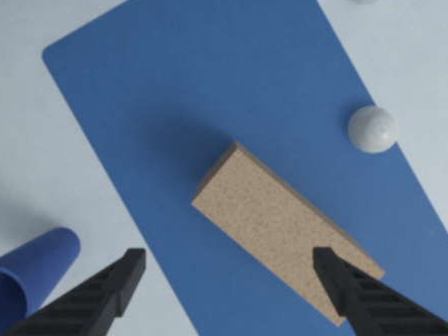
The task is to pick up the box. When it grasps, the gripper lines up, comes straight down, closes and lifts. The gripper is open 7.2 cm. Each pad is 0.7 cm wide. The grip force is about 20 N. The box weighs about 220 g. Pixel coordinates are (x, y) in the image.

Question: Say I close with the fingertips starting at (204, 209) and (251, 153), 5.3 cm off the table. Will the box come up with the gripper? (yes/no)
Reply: yes
